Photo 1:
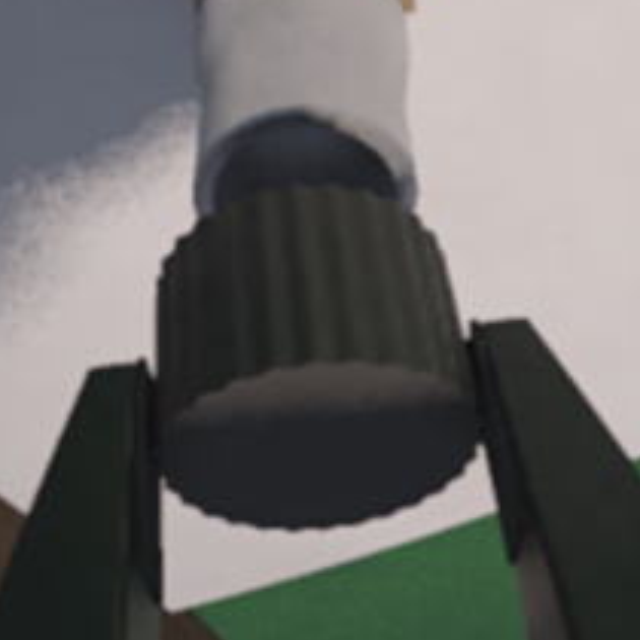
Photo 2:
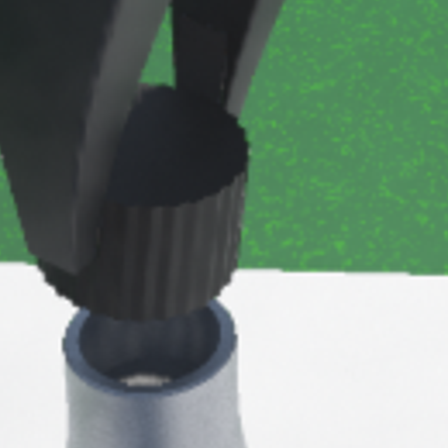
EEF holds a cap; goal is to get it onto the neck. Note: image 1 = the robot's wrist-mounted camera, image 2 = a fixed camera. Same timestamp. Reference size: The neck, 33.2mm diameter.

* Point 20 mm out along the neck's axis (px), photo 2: [145, 252]
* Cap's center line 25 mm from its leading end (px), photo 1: [321, 453]
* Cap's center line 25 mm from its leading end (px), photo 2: [146, 145]
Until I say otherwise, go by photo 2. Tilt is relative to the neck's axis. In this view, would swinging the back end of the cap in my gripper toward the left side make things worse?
No
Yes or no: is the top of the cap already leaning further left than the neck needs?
no
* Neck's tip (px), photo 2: [149, 335]
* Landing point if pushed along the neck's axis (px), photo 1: [299, 193]
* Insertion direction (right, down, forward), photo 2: [-0.01, 0.89, 0.46]
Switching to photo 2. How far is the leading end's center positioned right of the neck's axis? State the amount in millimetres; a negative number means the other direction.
-1.8
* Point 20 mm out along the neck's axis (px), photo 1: [308, 300]
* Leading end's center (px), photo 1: [302, 289]
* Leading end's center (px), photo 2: [136, 253]
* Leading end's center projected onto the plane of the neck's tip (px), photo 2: [140, 334]
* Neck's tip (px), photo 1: [305, 201]
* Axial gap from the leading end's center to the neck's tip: 19.5 mm
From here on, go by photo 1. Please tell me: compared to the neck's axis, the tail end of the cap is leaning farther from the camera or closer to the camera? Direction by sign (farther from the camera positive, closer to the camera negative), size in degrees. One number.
4.8
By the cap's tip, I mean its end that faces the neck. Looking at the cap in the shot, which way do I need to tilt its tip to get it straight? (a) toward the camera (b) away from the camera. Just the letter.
b
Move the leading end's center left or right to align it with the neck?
Right
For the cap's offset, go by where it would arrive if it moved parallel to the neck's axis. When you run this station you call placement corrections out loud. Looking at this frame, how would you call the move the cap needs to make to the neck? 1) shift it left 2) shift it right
2
